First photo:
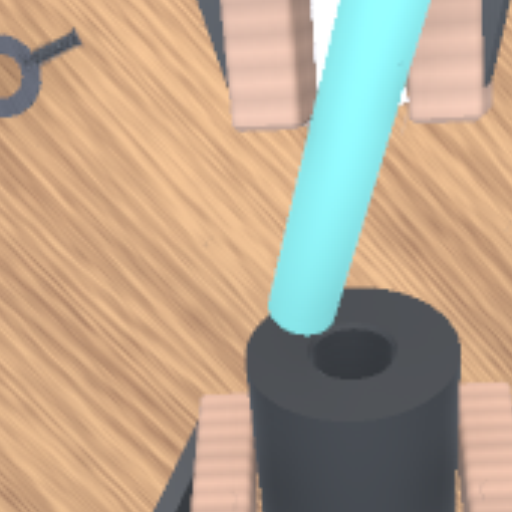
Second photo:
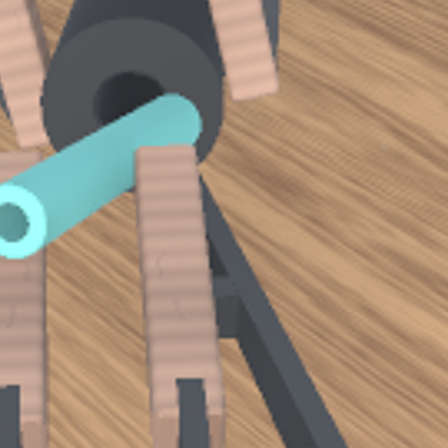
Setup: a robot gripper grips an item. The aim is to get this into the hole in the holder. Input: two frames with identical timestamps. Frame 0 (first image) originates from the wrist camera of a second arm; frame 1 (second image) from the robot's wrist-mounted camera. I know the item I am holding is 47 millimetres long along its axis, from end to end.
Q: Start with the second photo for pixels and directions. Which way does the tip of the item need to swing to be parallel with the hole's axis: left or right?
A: left

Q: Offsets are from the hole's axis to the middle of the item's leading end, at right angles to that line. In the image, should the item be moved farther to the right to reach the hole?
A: No

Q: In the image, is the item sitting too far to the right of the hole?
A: Yes

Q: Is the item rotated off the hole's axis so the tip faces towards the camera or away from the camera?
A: away

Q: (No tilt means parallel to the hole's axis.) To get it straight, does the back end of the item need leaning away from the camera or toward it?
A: Away from the camera

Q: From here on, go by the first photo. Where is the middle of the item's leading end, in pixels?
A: (301, 308)

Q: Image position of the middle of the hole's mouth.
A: (352, 350)

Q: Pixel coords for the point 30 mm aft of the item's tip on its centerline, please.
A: (363, 79)

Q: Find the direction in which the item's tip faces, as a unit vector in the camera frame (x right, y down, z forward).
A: [-0.18, 0.55, 0.82]

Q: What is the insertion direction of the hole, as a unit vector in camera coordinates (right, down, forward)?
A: [0.06, 0.72, 0.69]

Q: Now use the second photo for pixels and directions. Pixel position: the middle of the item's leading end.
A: (172, 123)

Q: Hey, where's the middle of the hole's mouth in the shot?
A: (131, 107)

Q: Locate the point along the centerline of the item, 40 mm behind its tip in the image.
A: (42, 203)

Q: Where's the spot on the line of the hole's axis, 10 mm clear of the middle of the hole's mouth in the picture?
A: (125, 136)

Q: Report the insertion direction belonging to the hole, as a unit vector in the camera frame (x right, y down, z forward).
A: [0.11, -0.45, 0.89]

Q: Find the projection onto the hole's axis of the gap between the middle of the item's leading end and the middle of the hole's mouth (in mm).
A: 5 mm

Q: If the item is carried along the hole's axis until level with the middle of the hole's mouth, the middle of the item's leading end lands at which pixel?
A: (174, 110)

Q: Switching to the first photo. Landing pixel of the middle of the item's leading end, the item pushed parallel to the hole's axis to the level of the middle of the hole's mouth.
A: (304, 343)
